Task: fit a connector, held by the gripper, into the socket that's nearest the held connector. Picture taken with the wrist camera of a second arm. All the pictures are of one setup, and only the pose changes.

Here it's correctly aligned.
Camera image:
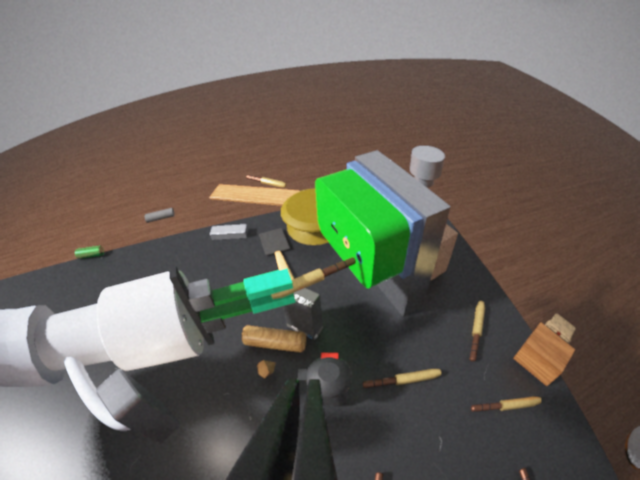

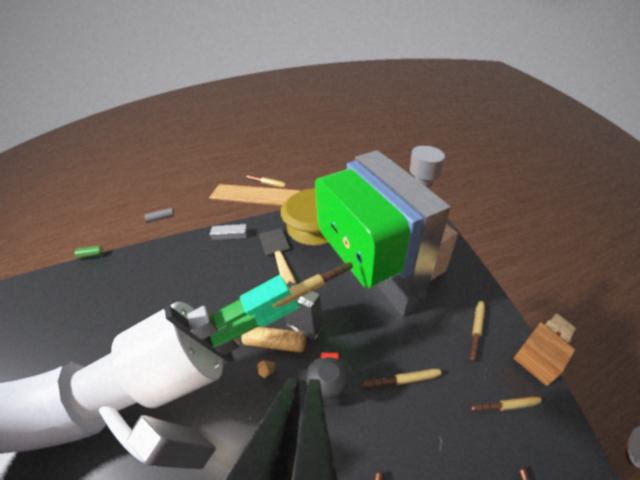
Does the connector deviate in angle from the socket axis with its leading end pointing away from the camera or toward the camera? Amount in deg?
8° away
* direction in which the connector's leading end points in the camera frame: [0.82, -0.36, 0.44]

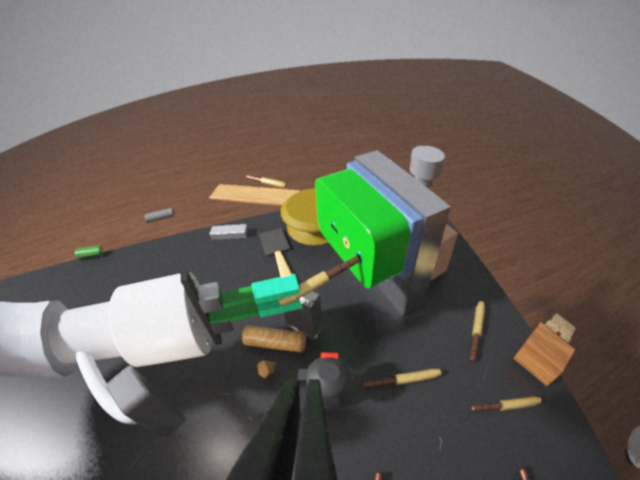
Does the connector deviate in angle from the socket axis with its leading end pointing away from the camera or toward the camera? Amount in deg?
8° toward
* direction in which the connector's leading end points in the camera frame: [0.86, -0.46, 0.19]

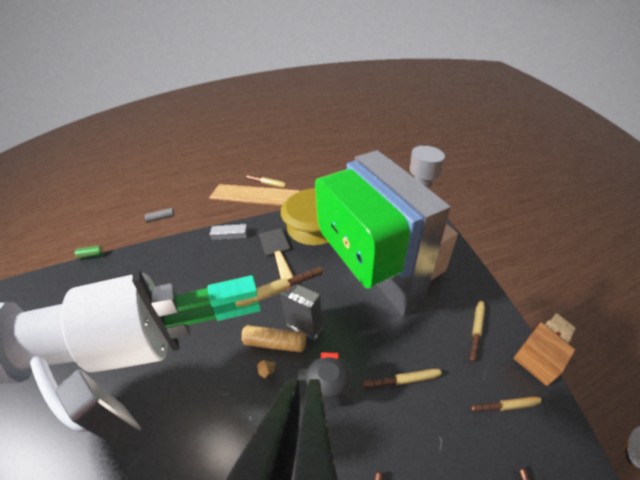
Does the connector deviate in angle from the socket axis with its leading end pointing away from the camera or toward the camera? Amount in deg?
3° away
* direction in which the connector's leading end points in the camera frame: [0.88, -0.31, 0.37]

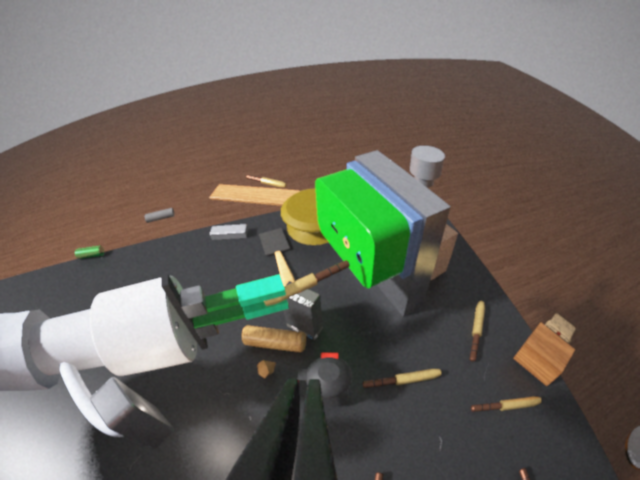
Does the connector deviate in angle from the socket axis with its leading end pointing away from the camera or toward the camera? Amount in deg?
3° toward
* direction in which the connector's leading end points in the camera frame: [0.88, -0.39, 0.27]
